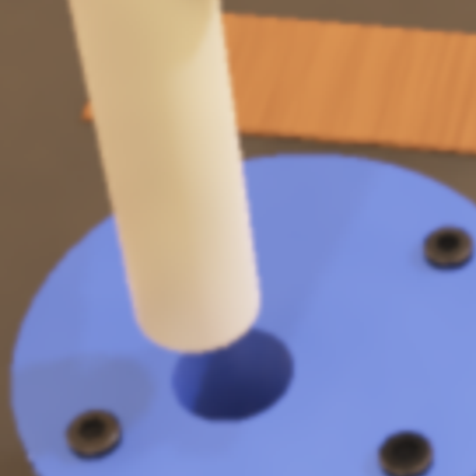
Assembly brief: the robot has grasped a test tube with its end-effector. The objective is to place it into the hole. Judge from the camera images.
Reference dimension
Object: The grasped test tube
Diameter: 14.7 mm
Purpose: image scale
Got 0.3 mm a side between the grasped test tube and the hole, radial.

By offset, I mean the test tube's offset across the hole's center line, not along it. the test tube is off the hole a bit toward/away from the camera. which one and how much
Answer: away, 0.9 mm
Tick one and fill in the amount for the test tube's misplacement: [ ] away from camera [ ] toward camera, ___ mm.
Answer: Away from camera, 0.9 mm
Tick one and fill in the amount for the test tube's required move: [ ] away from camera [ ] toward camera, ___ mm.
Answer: Toward camera, 0.9 mm
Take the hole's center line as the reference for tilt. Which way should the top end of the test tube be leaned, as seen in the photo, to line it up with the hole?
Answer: Left
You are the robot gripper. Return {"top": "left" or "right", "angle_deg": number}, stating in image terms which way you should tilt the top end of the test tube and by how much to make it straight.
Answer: {"top": "left", "angle_deg": 3}
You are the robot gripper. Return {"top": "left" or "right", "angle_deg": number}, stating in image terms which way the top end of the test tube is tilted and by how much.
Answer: {"top": "right", "angle_deg": 3}
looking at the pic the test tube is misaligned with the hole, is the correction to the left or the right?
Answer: to the right
